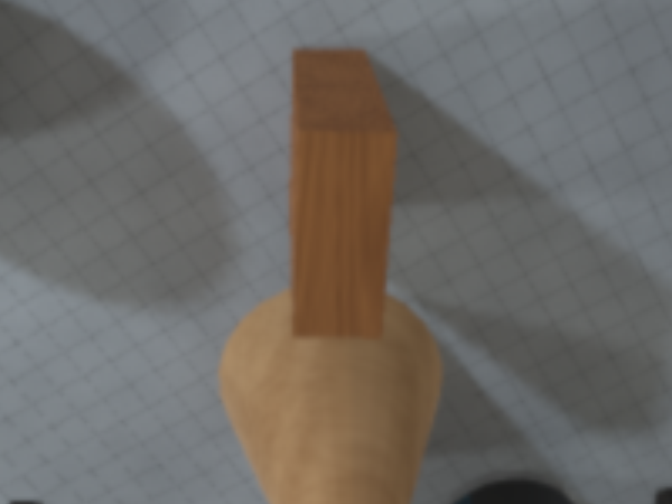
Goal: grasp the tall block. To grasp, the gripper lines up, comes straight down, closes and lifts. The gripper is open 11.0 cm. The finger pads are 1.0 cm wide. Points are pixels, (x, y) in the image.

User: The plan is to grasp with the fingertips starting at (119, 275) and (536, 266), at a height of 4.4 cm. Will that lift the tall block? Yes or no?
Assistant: Yes
